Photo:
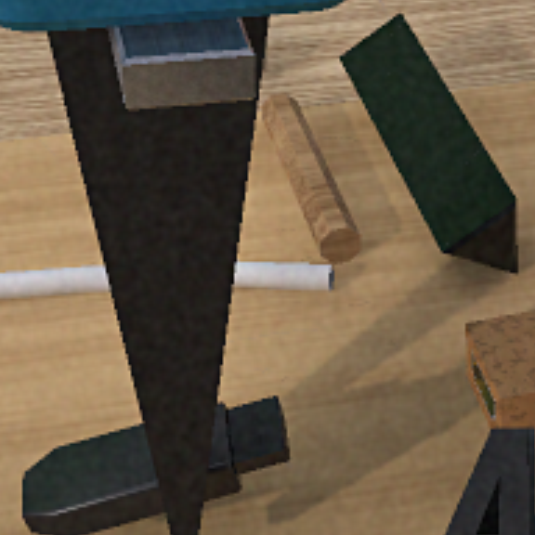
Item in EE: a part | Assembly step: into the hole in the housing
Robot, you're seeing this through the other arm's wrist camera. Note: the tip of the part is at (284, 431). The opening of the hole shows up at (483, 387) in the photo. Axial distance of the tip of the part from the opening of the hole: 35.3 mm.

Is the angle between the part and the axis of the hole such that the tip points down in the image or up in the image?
up
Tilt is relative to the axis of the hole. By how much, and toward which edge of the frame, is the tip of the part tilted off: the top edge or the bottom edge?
4° toward the top edge
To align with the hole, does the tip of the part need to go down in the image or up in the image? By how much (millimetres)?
up, 0.6 mm
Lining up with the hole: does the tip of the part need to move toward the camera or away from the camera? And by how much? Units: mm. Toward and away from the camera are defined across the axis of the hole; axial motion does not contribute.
Hard to tell from this view: somewhere between 8.0 mm toward and 3.0 mm away. A closer look or another angle would help.
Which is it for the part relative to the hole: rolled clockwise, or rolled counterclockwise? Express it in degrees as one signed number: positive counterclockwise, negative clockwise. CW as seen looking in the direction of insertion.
-1
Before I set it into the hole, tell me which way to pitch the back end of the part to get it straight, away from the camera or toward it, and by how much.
Toward the camera by 11°
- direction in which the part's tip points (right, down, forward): [0.96, -0.27, 0.04]
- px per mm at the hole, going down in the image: 5.7
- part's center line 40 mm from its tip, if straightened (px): (42, 479)
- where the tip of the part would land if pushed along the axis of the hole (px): (485, 390)
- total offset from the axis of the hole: 1.5 mm
